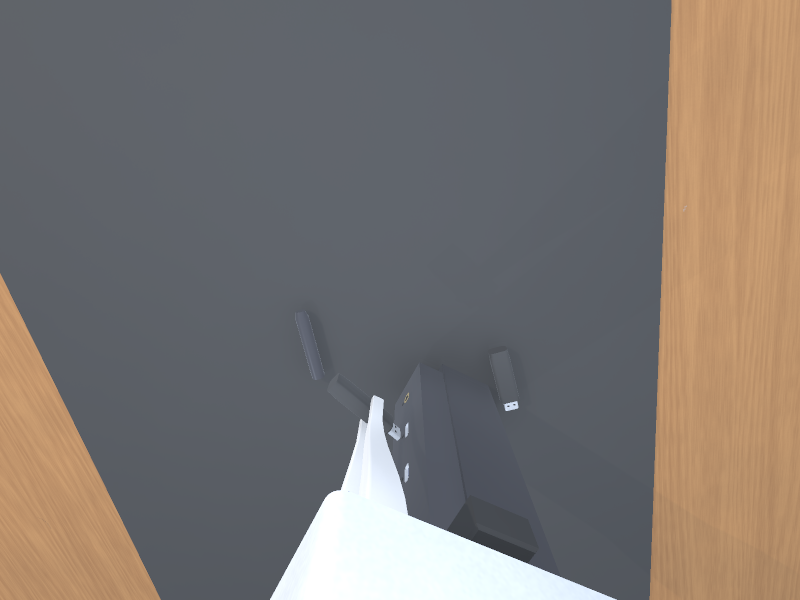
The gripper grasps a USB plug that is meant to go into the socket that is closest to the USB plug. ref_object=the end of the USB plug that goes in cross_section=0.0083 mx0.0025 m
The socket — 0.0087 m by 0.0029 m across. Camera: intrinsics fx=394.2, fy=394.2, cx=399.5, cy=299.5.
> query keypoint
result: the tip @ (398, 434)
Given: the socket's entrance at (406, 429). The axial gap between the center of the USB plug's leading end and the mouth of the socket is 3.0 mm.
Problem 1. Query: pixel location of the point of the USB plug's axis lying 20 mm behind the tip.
(367, 409)

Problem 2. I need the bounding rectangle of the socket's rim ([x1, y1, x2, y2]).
[405, 423, 408, 436]

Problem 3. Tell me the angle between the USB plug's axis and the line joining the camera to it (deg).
66

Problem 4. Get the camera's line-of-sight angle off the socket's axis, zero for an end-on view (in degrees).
75

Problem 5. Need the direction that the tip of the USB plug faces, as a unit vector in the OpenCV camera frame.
[0.73, 0.66, 0.20]

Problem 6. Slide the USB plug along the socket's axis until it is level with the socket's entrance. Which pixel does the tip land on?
(404, 437)

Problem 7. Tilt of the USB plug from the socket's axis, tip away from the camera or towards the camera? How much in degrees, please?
10° away

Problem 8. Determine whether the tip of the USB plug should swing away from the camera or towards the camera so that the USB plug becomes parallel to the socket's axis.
Towards

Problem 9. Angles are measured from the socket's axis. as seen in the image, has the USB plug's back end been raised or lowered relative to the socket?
it's been raised.

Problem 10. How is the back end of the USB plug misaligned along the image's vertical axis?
Tilted up

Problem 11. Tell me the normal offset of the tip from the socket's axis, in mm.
3.6
